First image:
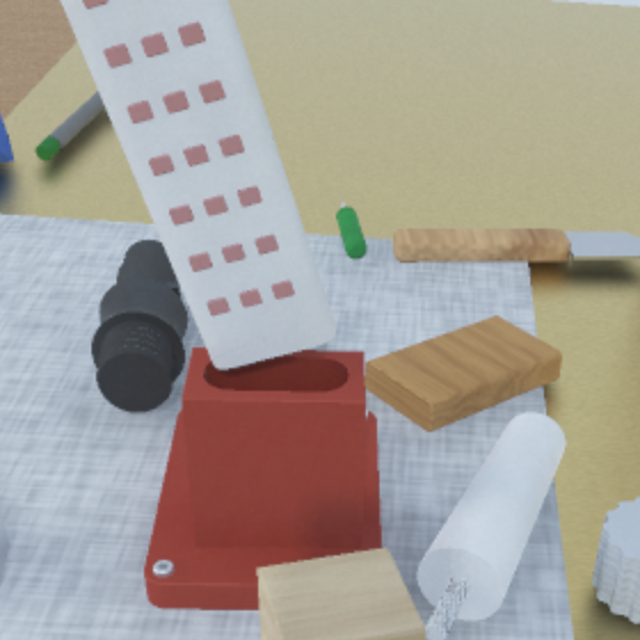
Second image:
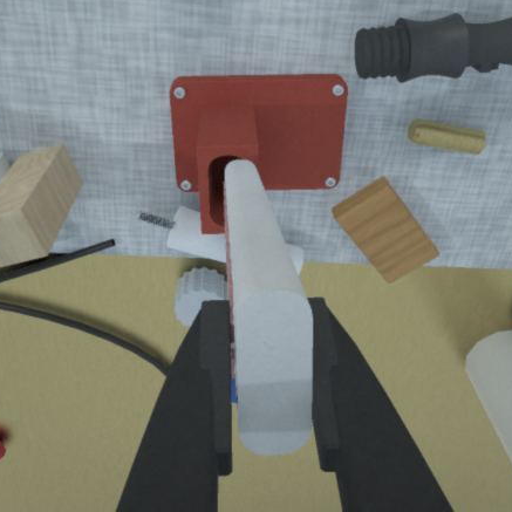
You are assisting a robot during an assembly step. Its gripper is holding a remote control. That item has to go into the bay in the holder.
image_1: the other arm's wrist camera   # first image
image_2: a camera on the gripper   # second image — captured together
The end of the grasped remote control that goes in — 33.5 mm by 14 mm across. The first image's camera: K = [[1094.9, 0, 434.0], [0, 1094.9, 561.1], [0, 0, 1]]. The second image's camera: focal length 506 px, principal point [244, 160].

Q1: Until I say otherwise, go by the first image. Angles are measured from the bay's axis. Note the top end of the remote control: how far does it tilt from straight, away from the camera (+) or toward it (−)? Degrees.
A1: 2.6°
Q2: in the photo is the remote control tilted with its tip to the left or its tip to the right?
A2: right
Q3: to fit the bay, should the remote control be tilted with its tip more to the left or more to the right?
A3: left
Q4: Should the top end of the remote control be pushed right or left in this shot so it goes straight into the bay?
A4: Right.
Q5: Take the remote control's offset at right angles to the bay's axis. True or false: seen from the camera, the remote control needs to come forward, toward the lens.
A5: True
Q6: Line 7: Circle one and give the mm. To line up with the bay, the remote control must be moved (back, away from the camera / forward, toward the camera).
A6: Forward, toward the camera, 5.6 mm
